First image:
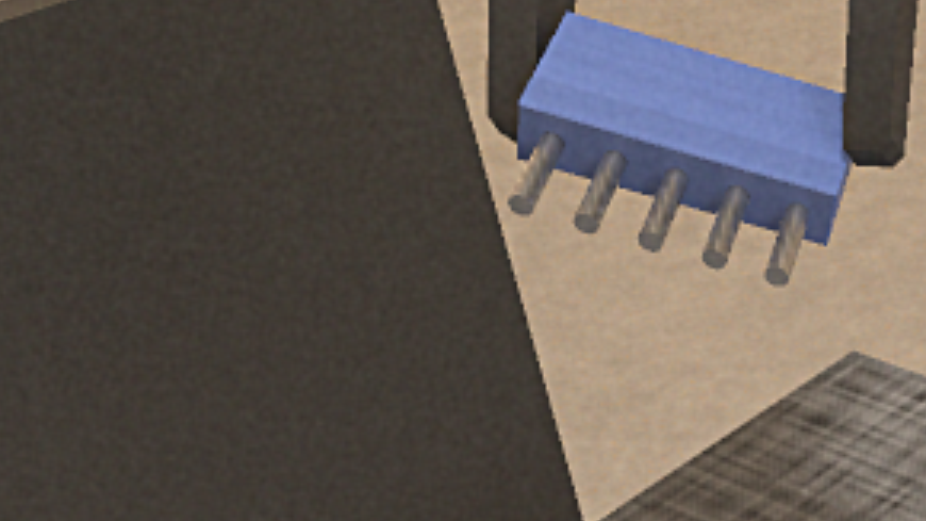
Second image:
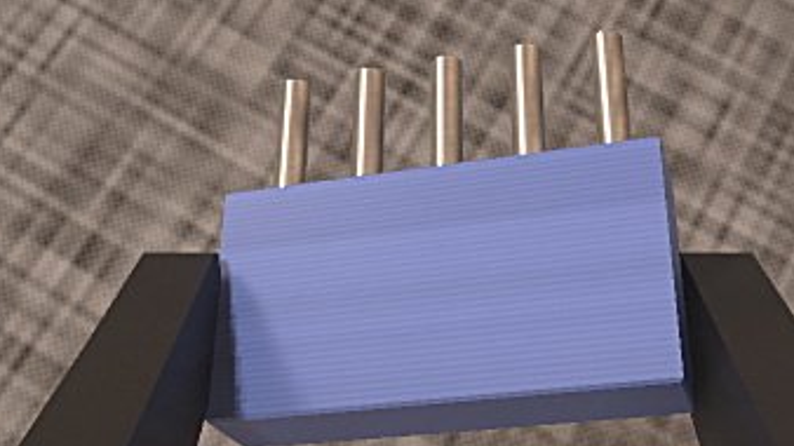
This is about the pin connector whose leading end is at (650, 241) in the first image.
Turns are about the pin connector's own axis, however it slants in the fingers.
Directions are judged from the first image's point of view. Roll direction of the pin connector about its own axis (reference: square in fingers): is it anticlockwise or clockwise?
Clockwise

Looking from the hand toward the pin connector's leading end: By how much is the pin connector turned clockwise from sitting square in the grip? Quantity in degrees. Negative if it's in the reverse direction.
-16

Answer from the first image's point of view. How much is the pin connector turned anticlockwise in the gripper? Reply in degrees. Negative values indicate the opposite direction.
-16
